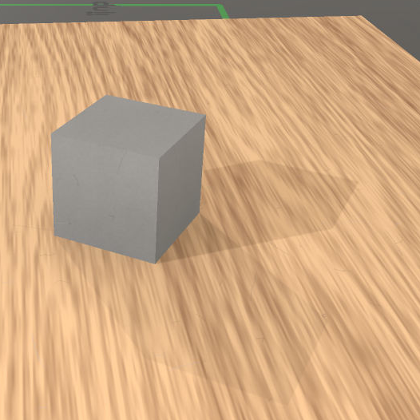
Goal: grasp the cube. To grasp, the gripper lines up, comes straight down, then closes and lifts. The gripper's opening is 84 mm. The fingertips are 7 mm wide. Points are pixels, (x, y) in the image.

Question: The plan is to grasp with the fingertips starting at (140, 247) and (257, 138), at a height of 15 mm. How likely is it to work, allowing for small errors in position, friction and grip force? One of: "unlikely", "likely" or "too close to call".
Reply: unlikely
